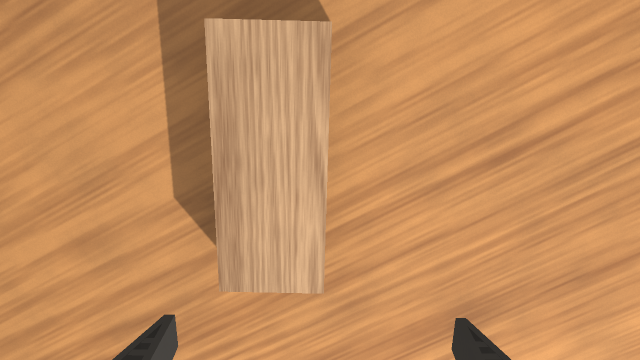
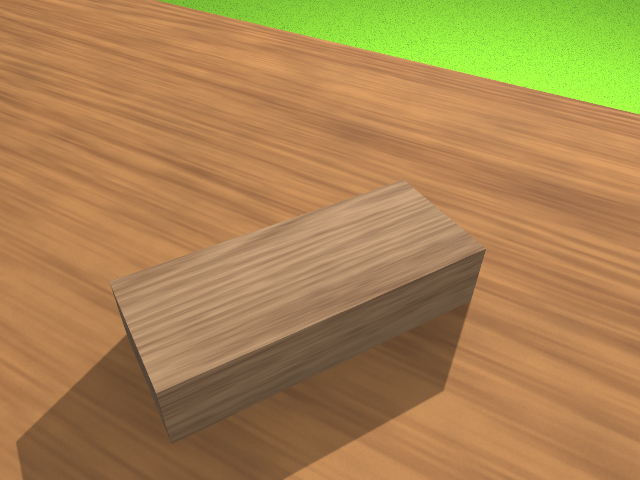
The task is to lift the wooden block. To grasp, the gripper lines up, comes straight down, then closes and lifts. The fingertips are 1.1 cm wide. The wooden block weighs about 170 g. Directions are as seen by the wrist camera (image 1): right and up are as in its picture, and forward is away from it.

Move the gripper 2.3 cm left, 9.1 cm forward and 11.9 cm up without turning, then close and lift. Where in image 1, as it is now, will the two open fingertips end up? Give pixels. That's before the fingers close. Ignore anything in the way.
[188, 27] and [353, 30]

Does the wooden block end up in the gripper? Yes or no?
Yes

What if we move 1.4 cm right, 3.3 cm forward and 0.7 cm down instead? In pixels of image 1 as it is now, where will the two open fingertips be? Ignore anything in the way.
[244, 321] and [467, 324]

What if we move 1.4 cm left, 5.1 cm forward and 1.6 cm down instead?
[182, 328] and [383, 330]

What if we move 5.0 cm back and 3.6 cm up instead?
[91, 224] and [532, 230]

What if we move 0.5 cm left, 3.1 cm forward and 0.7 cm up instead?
[188, 281] and [413, 284]

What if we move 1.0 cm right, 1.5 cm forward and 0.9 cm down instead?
[221, 342] and [470, 344]

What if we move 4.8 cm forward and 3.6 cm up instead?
[214, 199] and [418, 202]
